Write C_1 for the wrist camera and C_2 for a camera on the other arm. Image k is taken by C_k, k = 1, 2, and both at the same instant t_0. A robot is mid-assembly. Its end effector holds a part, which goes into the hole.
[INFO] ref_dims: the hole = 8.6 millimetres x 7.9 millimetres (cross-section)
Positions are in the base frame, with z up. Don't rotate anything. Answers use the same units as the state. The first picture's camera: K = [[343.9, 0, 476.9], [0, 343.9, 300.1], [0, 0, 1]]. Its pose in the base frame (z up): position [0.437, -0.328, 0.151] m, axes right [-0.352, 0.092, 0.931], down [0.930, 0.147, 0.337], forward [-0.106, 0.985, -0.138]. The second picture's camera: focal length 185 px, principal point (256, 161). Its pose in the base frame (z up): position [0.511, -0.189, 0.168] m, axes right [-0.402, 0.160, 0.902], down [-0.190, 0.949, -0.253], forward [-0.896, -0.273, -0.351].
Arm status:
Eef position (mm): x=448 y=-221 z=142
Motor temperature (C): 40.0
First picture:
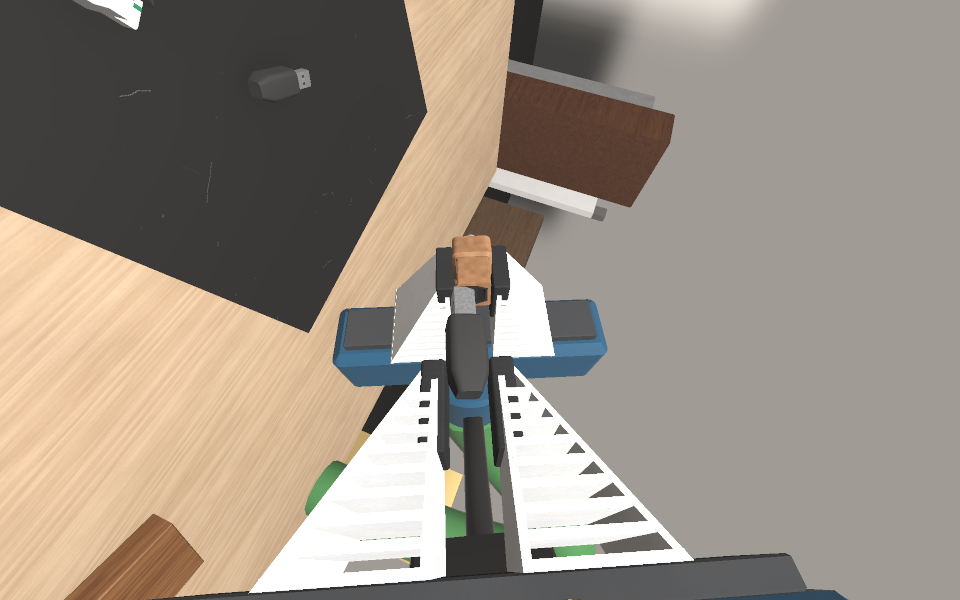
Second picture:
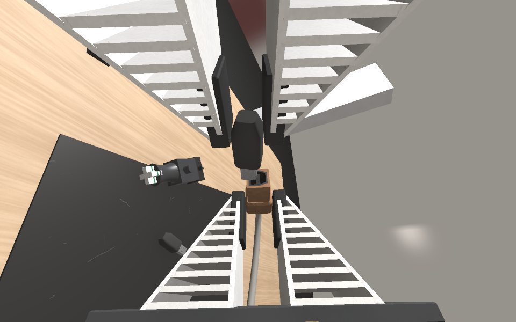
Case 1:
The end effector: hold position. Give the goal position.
x=448 y=-221 z=142

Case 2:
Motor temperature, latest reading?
40.0 C

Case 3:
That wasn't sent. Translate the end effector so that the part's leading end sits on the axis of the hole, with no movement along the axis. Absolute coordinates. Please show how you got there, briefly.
Now at x=448 y=-221 z=142
Move by x=-1 y=2 z=4
x: 448 - 1 = 447
y: -221 + 2 = -219
z: 142 + 4 = 146
Final answer: x=447 y=-219 z=146
